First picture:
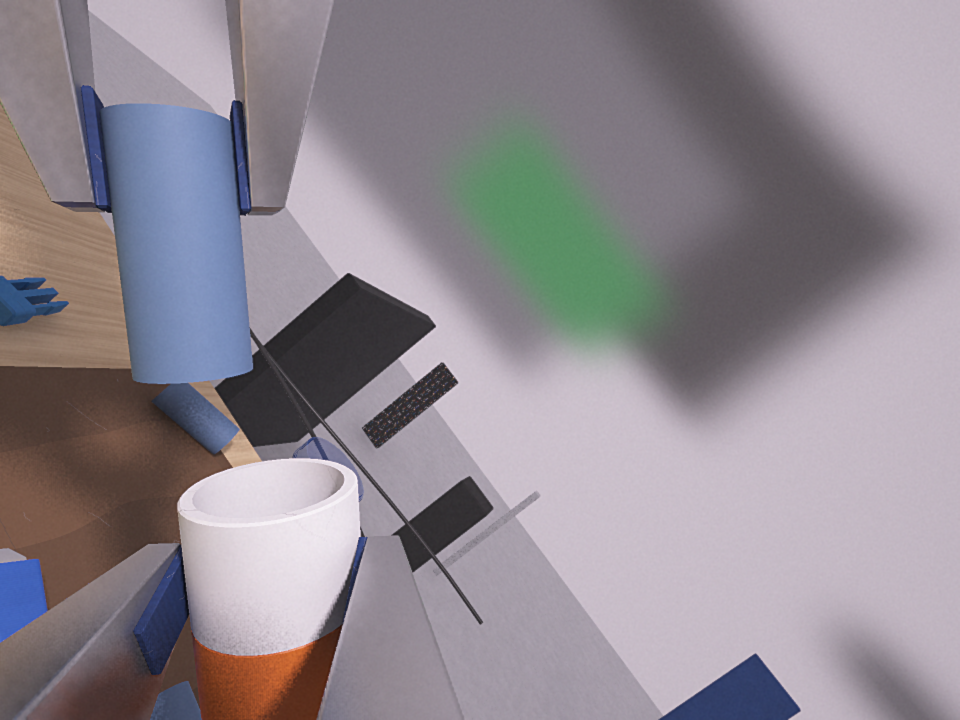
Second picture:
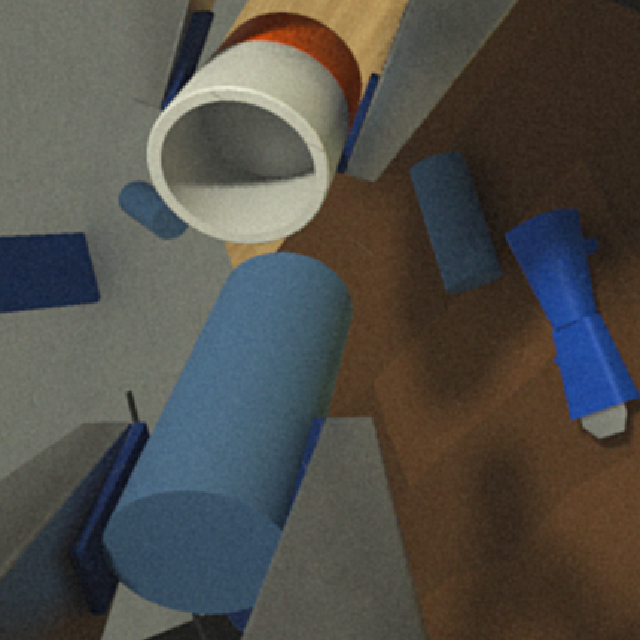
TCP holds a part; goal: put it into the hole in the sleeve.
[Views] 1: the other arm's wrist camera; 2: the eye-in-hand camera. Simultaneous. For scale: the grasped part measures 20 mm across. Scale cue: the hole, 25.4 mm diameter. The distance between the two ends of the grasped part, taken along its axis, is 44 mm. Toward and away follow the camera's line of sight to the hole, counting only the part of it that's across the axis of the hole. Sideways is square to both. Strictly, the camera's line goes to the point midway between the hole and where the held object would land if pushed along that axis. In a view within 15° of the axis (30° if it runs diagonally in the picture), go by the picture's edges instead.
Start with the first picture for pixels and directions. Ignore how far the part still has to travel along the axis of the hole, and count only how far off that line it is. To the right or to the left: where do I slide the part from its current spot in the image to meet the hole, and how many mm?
To the right, 10.8 mm
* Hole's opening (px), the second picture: (238,170)
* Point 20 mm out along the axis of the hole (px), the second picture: (201,234)
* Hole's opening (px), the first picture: (271,486)
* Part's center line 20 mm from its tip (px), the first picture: (183,262)
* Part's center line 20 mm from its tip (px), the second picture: (254,397)
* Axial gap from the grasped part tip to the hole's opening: 19.4 mm
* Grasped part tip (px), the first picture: (195,372)
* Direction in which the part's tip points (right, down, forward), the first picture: [0.01, 0.98, 0.17]
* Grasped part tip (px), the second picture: (287,305)
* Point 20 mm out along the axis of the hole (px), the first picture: (262,376)

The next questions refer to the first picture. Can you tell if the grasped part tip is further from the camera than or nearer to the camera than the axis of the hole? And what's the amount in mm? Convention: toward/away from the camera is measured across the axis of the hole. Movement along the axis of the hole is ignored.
13.5 mm further

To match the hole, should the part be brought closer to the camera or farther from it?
Closer
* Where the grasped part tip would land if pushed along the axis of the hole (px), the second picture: (311,238)
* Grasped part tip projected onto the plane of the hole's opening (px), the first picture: (205,471)

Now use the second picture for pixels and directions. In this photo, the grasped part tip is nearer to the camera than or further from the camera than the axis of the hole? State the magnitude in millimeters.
7.2 mm further

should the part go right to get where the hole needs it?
no
